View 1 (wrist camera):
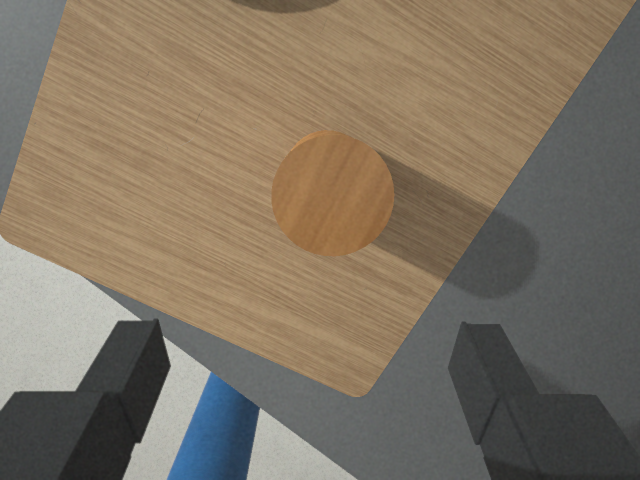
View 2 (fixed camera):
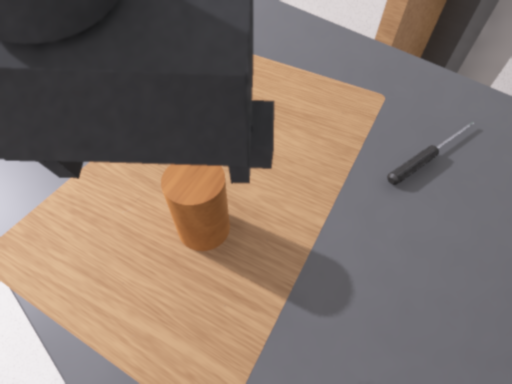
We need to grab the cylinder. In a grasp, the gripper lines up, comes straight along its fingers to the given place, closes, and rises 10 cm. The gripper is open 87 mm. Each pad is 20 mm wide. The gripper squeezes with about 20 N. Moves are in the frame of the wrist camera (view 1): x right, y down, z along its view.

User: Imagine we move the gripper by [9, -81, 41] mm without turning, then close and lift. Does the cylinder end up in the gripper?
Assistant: No.

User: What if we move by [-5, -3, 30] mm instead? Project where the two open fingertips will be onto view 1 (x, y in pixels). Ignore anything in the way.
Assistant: [182, 314] and [412, 316]

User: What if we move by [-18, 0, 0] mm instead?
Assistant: [104, 342] and [394, 345]

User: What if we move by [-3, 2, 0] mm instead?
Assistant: [155, 349] and [444, 352]

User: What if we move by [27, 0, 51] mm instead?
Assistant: [276, 311] and [475, 313]

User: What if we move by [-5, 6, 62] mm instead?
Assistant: [208, 320] and [396, 322]

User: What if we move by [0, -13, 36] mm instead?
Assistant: [202, 285] and [422, 288]

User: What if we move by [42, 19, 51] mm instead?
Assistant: [310, 356] and [510, 357]

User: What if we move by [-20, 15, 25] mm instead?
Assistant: [138, 366] and [376, 368]
